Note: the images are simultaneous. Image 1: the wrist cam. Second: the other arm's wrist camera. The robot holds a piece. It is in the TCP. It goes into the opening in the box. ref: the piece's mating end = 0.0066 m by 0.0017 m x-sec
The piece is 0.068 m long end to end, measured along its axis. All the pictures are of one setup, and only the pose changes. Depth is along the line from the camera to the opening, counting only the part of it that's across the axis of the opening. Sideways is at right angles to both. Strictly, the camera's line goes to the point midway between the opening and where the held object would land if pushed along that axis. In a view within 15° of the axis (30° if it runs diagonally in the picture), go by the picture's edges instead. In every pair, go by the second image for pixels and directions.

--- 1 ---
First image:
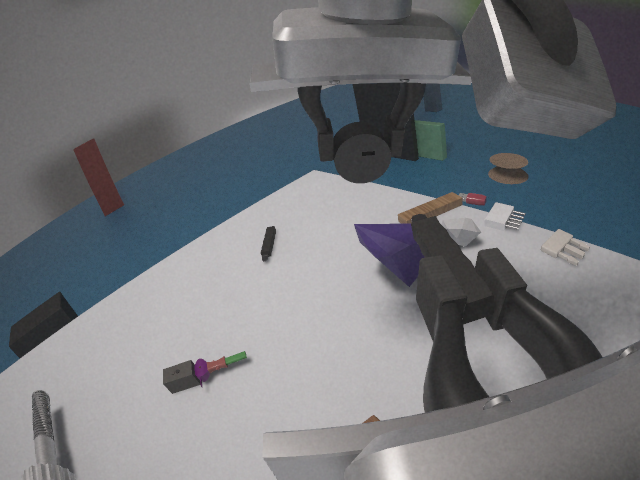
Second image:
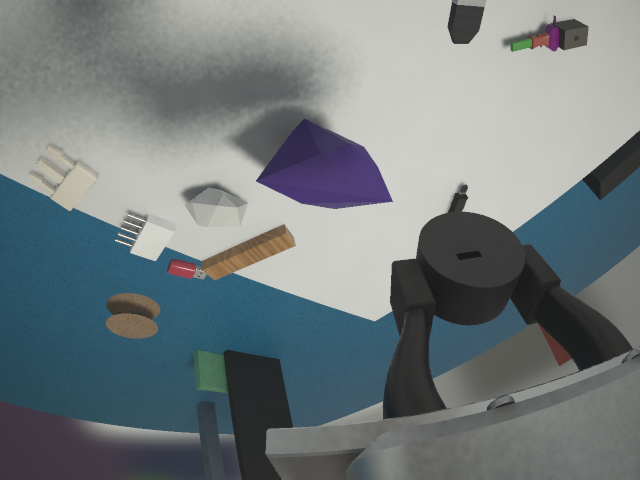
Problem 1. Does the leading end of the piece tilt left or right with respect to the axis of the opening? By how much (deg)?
10° left

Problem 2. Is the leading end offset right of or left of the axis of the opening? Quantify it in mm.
10.0 mm left

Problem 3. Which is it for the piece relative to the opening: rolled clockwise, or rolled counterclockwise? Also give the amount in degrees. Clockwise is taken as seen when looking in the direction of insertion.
12° counterclockwise
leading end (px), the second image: (460, 43)
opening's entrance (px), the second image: (469, 255)
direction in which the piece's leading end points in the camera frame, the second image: [0.02, 0.55, 0.84]

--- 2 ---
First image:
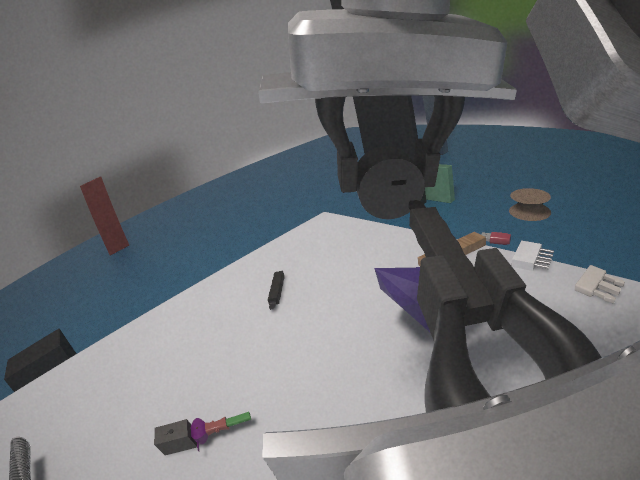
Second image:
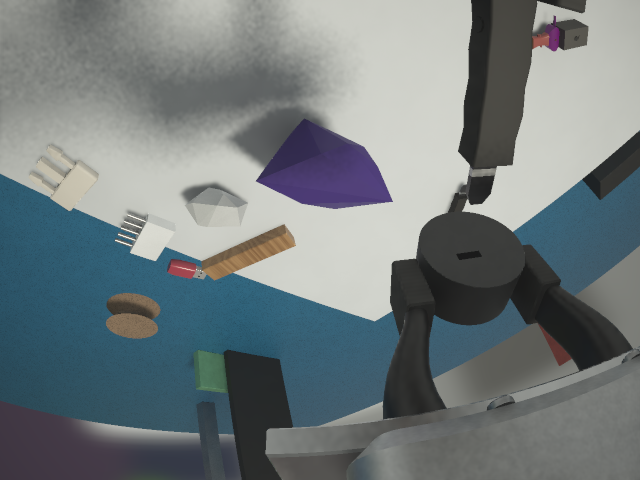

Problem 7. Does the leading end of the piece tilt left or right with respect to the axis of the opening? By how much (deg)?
0°

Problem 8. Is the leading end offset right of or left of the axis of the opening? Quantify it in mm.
1.8 mm left

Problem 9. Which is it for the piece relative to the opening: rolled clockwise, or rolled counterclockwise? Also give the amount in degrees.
0°
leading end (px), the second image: (475, 203)
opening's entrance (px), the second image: (469, 255)
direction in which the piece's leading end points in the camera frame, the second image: [0.08, 0.75, 0.65]

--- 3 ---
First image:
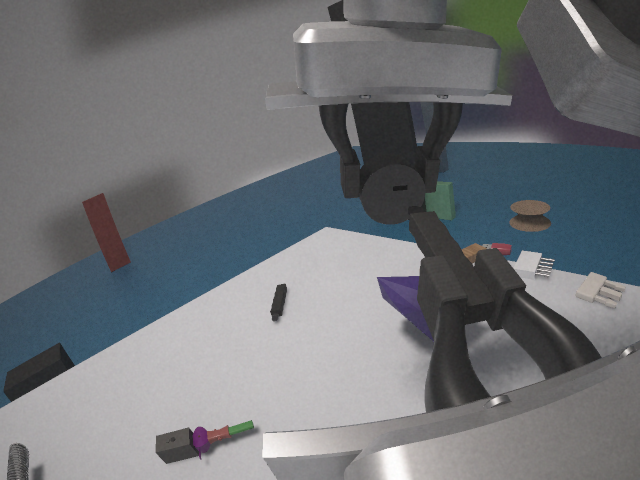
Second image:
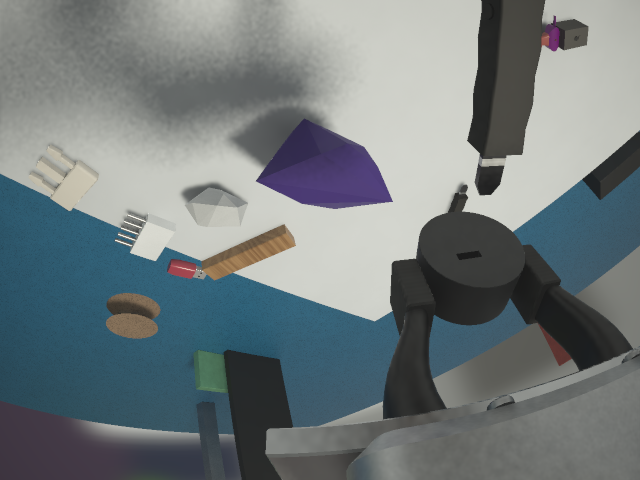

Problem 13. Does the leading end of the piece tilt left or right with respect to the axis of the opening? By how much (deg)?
0°

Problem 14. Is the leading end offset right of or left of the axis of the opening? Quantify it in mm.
0.0 mm

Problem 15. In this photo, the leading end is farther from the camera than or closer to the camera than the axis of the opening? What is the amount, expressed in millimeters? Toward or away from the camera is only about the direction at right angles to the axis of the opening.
0.0 mm

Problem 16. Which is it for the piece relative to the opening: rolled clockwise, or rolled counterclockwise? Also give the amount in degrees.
0°
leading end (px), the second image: (485, 194)
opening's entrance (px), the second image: (469, 255)
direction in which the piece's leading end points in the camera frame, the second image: [0.08, 0.75, 0.65]

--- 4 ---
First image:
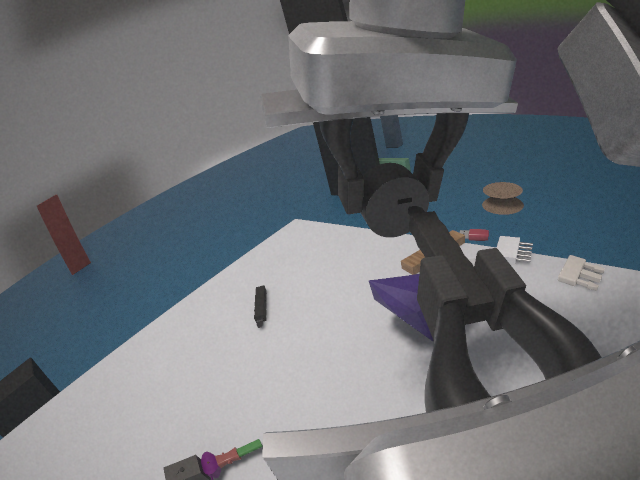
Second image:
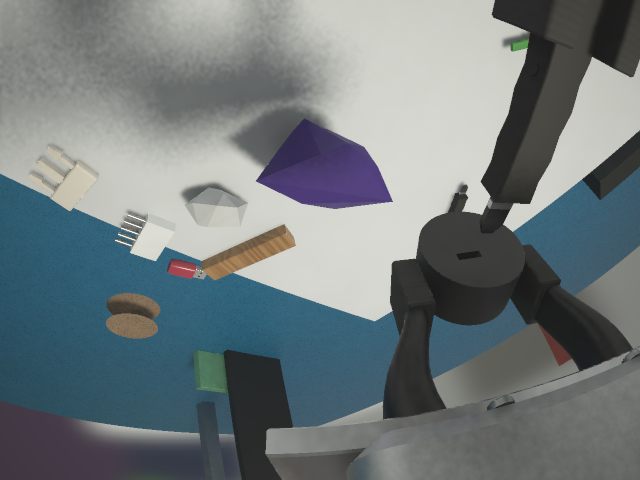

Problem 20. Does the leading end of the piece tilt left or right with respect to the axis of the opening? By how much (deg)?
9° left

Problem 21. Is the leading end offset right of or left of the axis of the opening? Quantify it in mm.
2.9 mm right

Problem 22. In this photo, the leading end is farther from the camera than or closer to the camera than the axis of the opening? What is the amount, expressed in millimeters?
2.0 mm closer

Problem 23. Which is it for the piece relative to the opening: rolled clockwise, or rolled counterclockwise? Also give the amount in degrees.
0°
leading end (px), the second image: (486, 232)
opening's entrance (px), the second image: (469, 255)
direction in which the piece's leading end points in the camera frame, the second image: [-0.07, 0.71, 0.70]

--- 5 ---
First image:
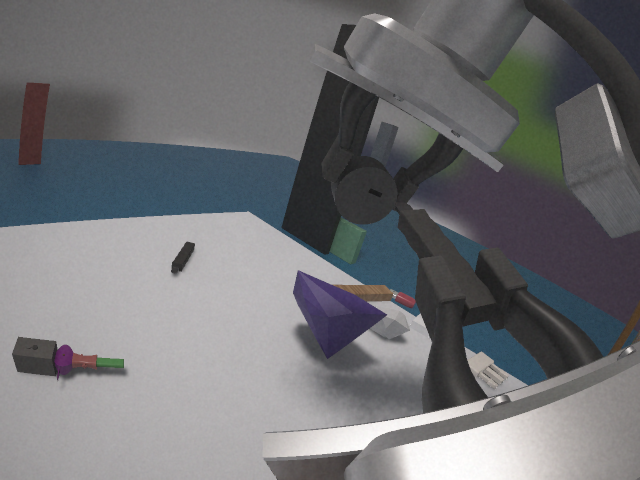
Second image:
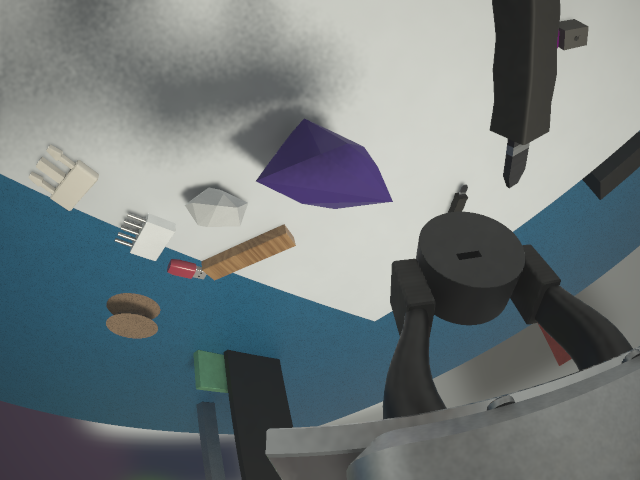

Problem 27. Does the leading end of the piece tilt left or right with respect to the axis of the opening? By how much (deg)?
4° right

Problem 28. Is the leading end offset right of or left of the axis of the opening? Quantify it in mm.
5.8 mm right

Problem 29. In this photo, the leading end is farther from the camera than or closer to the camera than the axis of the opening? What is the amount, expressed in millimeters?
7.1 mm closer

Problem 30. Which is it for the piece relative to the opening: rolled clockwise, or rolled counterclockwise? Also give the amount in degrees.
24° counterclockwise
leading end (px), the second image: (512, 184)
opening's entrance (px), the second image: (469, 255)
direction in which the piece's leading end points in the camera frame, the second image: [0.17, 0.73, 0.66]

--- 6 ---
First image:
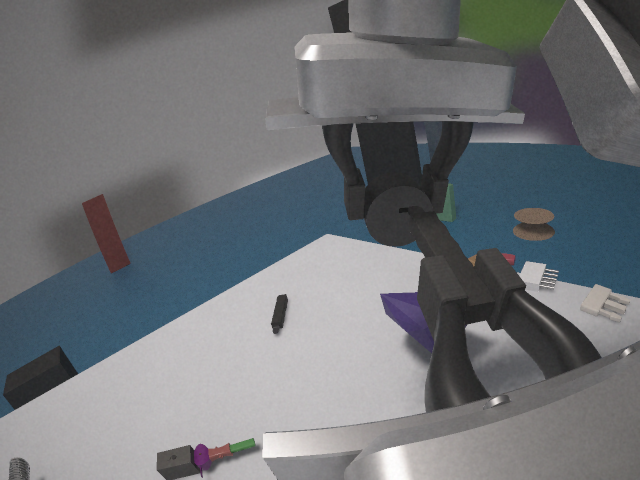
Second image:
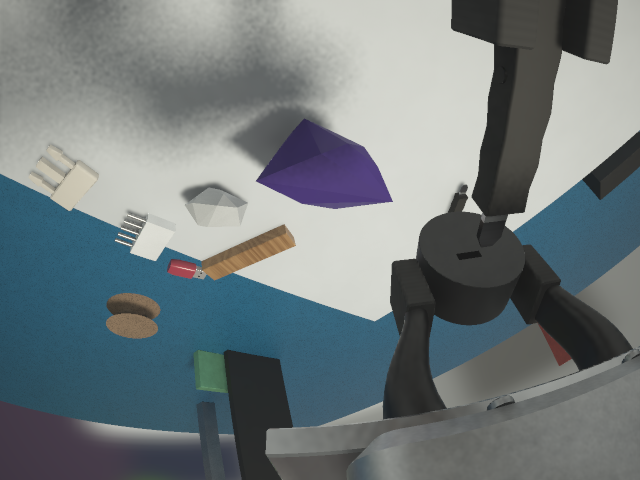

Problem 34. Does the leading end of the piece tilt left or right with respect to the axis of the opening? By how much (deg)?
0°

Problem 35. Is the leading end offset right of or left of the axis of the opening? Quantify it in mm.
3.8 mm right

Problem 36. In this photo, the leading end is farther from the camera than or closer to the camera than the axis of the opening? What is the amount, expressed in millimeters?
5.0 mm closer

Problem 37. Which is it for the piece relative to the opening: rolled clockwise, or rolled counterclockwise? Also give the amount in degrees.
0°
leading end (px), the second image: (486, 245)
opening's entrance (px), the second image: (469, 255)
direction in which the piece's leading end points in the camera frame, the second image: [0.08, 0.75, 0.65]
